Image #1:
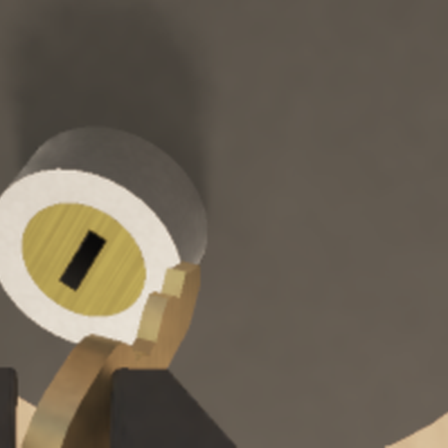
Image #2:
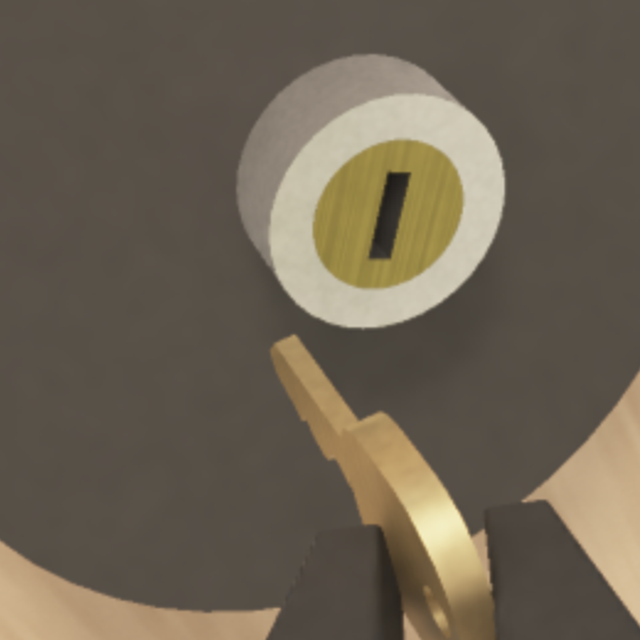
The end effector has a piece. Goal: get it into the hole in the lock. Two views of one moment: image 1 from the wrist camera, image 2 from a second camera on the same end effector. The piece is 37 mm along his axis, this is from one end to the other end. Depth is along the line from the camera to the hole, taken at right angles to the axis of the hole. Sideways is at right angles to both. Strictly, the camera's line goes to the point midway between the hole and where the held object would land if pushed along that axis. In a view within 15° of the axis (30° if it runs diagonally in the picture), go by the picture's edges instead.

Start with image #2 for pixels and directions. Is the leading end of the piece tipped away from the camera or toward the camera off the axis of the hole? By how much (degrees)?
Toward, 1 degree

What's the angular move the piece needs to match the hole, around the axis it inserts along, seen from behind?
26 degrees clockwise

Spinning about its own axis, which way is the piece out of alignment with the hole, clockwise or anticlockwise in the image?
It's out anticlockwise.

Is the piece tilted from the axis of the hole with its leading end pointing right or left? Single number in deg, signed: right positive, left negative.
-1

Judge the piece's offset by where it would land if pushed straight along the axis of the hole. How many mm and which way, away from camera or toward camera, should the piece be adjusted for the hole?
1.1 mm toward the camera.

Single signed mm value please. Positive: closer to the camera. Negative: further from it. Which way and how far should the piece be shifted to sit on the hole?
1.1
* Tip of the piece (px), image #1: (191, 273)
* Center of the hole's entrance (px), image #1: (82, 260)
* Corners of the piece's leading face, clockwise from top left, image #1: (182, 261), (200, 265), (199, 285), (181, 281)
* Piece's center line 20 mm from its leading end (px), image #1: (113, 408)
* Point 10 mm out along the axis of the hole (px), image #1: (45, 319)
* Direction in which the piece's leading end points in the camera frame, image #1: [0.36, -0.33, 0.87]
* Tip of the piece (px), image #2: (283, 357)
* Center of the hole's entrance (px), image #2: (388, 216)
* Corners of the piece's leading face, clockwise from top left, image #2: (269, 351), (289, 342), (296, 363), (276, 372)
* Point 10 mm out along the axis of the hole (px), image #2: (435, 270)
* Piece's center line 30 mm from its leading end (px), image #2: (435, 574)
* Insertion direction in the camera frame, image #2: [-0.31, -0.59, 0.75]
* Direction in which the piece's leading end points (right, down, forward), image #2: [-0.34, -0.59, 0.74]
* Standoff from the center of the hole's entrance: 5.3 mm
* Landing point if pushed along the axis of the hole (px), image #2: (263, 326)
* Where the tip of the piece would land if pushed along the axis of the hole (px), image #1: (206, 242)

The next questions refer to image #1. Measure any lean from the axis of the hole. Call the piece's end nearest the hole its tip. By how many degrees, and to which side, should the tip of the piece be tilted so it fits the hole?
2° to the left

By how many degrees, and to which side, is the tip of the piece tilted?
2° to the right

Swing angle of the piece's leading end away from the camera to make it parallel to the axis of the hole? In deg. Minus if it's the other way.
0

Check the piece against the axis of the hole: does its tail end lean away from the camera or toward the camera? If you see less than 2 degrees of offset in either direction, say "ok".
ok
